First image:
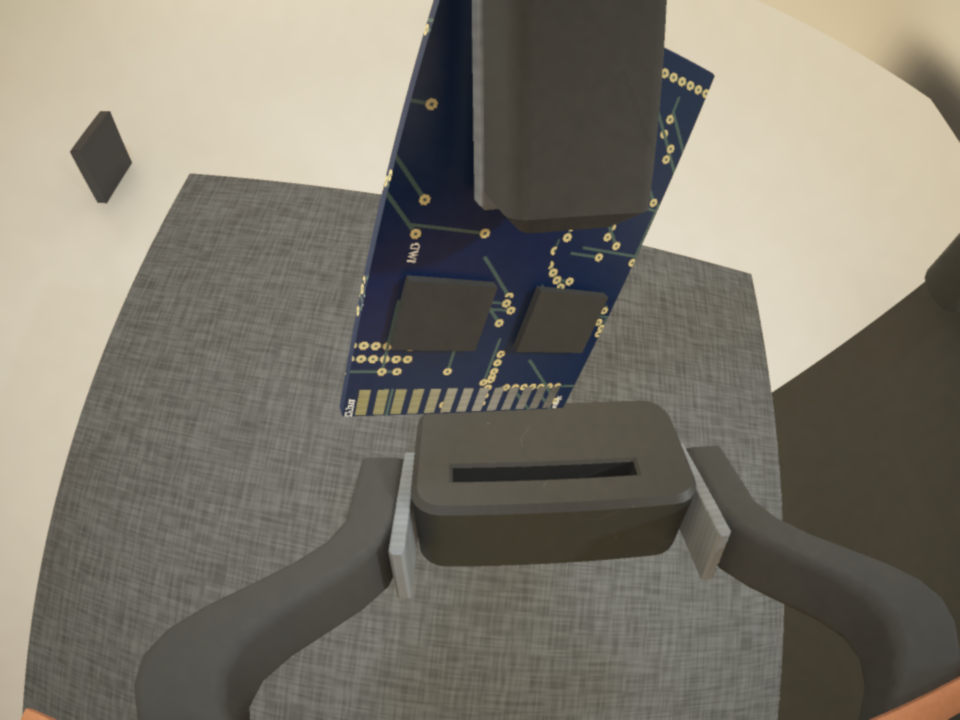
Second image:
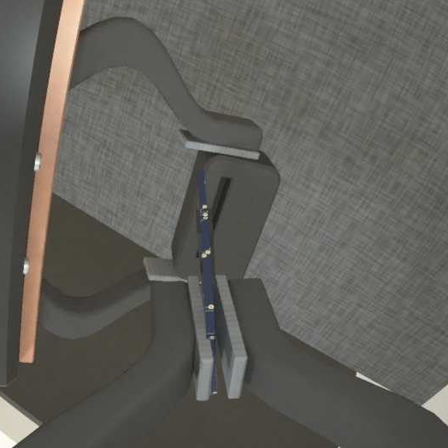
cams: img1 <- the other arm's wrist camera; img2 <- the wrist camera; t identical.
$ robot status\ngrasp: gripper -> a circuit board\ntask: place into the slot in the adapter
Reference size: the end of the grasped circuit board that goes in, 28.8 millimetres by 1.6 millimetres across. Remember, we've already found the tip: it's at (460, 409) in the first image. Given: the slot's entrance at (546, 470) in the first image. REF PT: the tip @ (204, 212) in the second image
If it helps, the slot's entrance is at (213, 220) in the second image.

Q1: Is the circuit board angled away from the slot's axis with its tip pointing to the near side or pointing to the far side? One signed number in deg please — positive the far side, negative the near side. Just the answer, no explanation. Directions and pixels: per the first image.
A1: -2
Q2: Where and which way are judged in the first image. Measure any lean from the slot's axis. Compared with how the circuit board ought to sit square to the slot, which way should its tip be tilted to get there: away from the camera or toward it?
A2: Away from the camera
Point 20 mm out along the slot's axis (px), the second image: (223, 254)
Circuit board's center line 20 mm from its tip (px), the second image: (207, 272)
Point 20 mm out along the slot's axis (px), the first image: (556, 371)
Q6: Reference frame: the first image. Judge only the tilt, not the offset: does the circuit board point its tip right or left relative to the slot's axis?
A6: Left
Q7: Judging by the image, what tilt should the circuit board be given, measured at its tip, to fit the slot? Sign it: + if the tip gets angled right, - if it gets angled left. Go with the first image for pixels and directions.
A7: 17°
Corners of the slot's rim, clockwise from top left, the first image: (452, 465), (633, 459), (638, 472), (452, 480)
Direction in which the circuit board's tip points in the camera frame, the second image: [0.03, -0.70, 0.71]
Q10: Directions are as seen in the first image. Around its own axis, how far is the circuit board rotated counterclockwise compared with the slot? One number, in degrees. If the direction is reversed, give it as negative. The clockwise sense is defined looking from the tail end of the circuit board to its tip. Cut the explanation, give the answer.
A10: 21
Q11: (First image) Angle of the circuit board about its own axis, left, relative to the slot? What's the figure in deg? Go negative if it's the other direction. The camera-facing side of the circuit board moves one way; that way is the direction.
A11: -21
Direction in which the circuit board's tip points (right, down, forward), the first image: [-0.29, 0.79, 0.55]
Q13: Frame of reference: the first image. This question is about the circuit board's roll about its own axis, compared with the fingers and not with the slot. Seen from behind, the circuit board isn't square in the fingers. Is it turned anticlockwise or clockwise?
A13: anticlockwise
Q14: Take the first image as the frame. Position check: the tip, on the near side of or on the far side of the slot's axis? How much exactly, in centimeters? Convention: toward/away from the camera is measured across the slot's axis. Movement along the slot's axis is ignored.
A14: 1.10 cm to the near side
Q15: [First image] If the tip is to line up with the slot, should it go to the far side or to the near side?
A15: Far side
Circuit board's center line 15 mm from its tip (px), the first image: (499, 302)
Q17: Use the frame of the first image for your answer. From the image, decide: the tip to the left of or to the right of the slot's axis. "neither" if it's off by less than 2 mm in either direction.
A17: Left
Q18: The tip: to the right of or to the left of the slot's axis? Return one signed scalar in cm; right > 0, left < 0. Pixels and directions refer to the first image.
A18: -1.20
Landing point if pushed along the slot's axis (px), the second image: (194, 178)
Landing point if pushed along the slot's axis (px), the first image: (465, 521)
